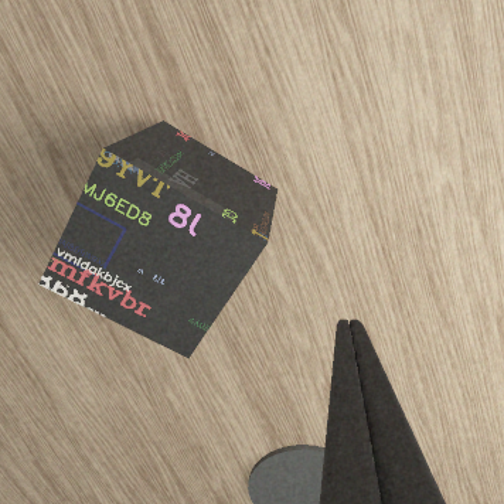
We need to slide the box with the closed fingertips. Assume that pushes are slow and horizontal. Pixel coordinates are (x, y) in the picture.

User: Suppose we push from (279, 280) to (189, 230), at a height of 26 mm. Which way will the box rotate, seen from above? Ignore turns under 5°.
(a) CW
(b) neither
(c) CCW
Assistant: b

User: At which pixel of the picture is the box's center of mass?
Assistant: (175, 230)

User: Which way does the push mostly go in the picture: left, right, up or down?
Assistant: left
